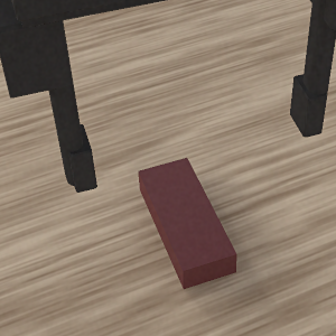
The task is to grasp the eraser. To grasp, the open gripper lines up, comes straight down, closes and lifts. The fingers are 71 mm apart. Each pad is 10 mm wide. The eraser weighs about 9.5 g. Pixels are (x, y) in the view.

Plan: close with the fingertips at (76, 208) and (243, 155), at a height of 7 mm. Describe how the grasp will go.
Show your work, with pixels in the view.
Way in: clear.
The fingers overlap it by 4 mm from their tips.
Width at the pads: 20 mm
Once gripped, the pads press on it head-on.
Weight: about 9.5 g
Center of mass: (185, 220), 22 mm horizontally from the middle of where it's gripped
The pads can hold that.
Answer: It's held firmly, and lifts cleanly.
